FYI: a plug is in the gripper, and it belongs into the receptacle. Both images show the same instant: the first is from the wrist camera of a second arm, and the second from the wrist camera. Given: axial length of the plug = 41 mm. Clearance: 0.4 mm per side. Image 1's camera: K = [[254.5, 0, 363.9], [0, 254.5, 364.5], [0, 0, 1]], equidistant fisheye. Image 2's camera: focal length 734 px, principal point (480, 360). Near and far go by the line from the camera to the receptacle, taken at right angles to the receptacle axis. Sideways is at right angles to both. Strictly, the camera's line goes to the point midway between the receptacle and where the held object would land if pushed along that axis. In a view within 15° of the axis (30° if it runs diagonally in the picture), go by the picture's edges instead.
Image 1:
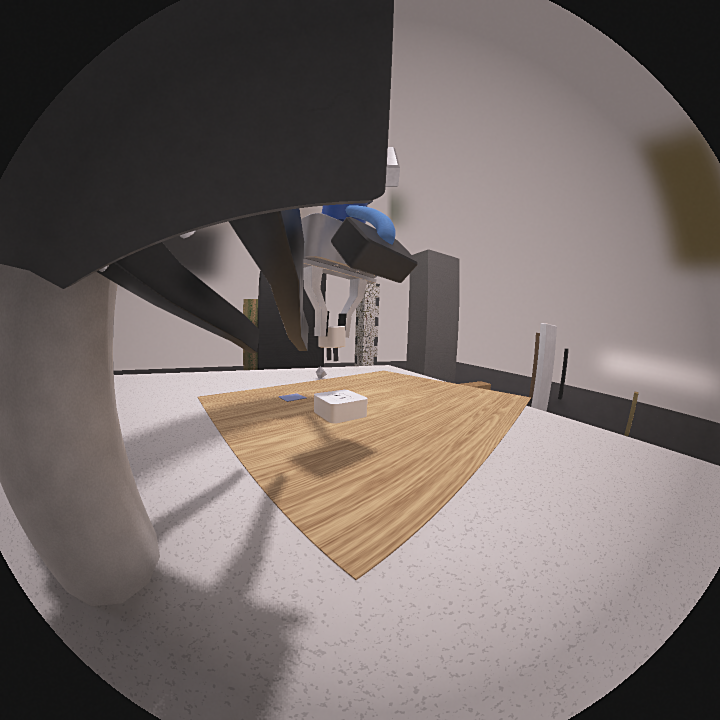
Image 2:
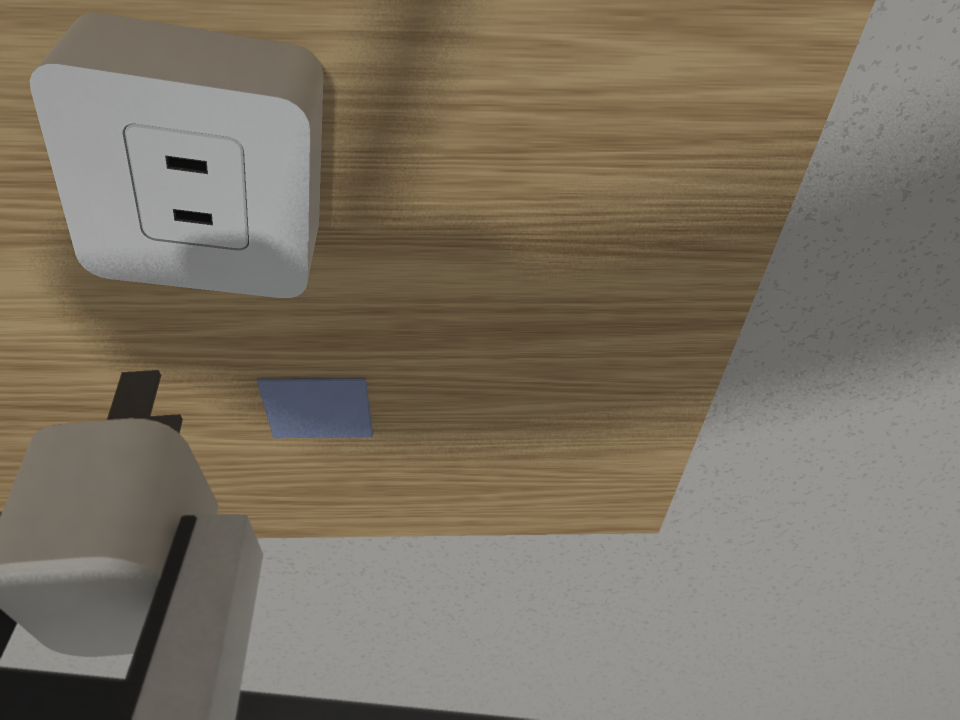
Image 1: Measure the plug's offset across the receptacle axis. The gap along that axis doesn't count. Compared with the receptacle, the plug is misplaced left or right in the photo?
Left
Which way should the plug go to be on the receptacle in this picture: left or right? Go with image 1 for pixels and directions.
right
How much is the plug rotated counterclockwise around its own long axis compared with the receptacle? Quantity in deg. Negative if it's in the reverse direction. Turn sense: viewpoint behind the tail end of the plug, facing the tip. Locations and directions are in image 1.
10
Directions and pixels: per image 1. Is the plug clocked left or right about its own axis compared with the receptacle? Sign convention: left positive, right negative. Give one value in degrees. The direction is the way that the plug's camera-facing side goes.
-10
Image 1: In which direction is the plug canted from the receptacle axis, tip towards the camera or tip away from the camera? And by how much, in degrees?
1 degree away
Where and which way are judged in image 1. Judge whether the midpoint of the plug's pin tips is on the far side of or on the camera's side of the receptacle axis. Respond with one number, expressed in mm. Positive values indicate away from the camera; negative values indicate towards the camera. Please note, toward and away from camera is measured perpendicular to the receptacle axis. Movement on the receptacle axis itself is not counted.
12.9
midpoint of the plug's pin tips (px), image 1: (332, 360)
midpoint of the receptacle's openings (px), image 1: (339, 396)
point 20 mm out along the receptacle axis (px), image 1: (340, 380)
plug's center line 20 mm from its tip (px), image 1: (331, 344)
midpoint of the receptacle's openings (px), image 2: (190, 191)
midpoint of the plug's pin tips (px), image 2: (154, 395)
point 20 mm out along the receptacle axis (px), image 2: (164, 253)
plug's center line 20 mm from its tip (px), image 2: (128, 489)
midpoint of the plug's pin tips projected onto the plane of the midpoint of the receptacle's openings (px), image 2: (204, 253)
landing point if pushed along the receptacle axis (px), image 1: (332, 393)
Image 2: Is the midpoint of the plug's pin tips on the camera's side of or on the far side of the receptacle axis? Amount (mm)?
14.4 mm to the far side
